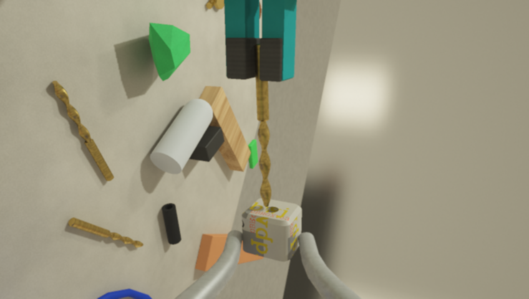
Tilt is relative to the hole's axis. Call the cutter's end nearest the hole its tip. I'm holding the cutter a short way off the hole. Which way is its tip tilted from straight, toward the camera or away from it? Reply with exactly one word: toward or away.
toward
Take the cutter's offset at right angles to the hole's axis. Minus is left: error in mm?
-2.8 mm
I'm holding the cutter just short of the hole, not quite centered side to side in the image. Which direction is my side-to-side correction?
Rightward.
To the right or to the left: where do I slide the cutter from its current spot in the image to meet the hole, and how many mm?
To the right, 2.8 mm
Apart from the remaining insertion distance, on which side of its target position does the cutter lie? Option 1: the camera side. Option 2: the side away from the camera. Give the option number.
2
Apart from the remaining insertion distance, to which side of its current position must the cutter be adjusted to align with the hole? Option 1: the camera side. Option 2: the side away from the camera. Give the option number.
1
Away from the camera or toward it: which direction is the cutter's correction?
Toward the camera.
